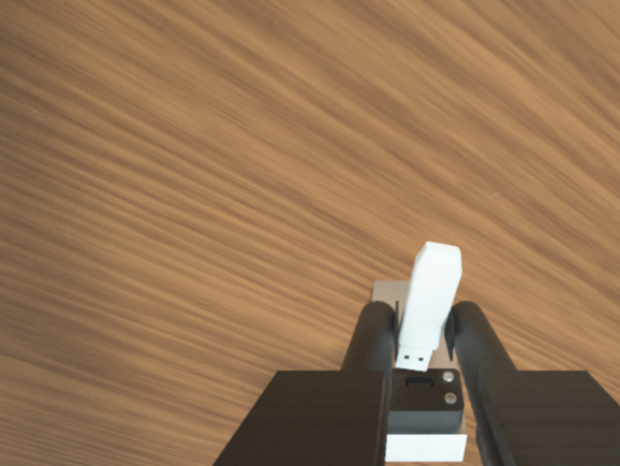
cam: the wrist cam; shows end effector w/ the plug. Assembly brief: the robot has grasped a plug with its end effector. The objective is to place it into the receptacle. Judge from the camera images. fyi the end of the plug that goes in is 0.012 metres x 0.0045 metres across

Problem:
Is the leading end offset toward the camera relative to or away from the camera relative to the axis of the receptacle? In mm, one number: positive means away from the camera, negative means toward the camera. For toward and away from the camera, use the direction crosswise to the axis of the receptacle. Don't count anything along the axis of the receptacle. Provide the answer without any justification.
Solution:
-9

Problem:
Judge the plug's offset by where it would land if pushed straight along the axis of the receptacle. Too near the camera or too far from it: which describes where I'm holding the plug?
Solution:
Too near the camera.

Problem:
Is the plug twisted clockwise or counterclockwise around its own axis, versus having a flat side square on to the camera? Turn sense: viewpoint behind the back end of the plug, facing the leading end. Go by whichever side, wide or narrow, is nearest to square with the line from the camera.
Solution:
counterclockwise

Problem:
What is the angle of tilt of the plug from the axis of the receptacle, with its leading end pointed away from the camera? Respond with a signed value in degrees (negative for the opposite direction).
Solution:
-6

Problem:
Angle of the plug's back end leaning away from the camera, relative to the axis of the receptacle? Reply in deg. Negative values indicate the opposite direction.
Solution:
+6

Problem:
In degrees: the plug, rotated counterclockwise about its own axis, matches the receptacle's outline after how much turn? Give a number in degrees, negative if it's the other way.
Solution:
0

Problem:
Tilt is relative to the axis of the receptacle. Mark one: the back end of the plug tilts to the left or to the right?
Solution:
right

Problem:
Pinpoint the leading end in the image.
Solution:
(410, 365)

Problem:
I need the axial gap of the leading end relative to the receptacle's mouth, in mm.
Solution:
21 mm

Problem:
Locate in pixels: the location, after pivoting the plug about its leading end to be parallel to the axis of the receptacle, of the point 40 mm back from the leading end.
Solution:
(411, 279)

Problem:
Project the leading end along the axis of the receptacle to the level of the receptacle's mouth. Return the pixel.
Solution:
(410, 398)
